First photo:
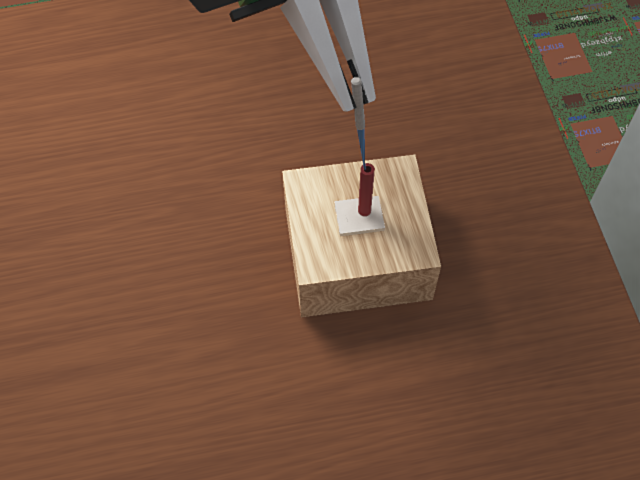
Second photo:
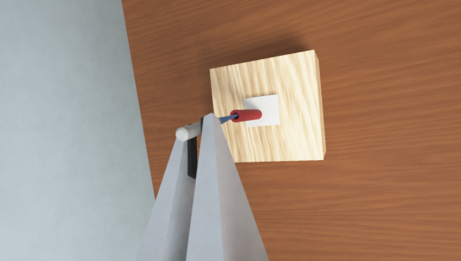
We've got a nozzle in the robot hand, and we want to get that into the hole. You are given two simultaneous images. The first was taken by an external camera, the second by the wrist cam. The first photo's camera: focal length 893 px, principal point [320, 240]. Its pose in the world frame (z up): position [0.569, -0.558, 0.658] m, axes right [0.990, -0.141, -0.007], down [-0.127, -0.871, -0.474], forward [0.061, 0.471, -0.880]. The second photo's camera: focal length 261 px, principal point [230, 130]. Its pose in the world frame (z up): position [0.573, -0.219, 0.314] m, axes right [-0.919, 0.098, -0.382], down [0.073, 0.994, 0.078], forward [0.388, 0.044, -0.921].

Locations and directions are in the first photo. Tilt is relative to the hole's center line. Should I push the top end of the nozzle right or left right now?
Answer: Right
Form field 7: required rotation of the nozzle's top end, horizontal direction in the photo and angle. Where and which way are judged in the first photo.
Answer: Right, 6°
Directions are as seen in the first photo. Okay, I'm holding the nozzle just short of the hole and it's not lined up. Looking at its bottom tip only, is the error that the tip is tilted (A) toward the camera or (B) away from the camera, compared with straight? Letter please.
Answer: A
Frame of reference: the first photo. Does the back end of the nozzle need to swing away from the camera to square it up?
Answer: No
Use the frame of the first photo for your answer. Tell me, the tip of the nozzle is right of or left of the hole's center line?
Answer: left
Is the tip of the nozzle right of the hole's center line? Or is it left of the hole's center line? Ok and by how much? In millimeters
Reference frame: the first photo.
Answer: 2.1 mm left
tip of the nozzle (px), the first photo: [364, 169]
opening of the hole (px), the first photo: [367, 169]
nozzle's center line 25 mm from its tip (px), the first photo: [362, 147]
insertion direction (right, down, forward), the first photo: [0.01, 0.47, 0.88]
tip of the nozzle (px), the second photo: [237, 114]
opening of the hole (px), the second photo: [235, 116]
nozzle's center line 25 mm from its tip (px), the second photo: [227, 118]
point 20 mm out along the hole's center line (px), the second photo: [225, 116]
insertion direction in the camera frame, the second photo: [0.38, -0.08, 0.92]
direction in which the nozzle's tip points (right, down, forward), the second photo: [0.30, -0.15, 0.94]
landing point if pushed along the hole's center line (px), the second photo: [238, 114]
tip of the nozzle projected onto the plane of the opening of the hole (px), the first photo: [364, 170]
